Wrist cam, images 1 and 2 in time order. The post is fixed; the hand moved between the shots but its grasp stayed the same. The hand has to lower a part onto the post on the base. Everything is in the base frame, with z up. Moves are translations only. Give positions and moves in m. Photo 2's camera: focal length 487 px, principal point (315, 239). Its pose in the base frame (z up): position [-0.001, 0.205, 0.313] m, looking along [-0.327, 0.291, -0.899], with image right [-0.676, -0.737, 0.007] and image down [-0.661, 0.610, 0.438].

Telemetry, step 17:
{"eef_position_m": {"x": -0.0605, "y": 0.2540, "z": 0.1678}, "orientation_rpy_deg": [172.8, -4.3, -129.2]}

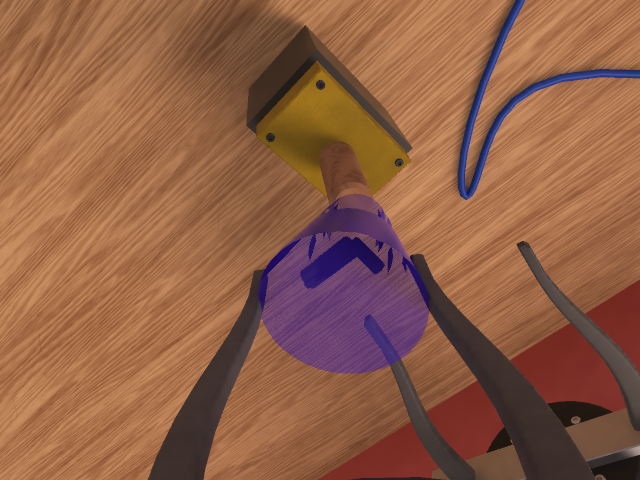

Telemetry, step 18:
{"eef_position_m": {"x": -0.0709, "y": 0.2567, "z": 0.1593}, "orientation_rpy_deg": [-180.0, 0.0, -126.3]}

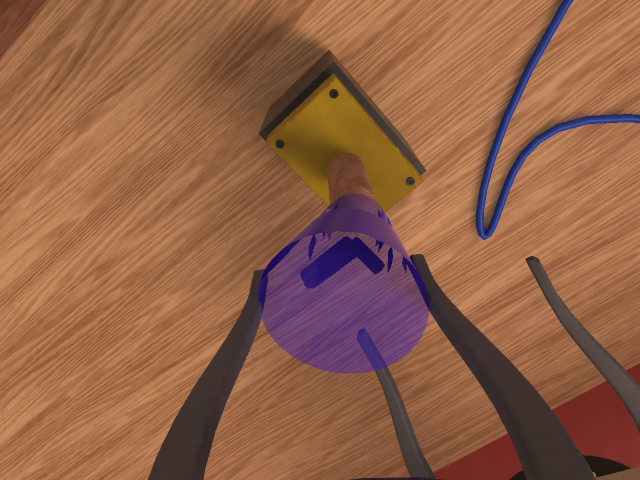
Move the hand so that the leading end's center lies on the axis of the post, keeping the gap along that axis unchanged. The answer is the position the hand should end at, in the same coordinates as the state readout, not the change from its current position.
{"x": -0.0706, "y": 0.2565, "z": 0.1593}
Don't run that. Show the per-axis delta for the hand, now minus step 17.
{"x": -0.0104, "y": 0.0027, "z": -0.0085}
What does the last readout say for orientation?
[-180.0, 0.0, -126.3]
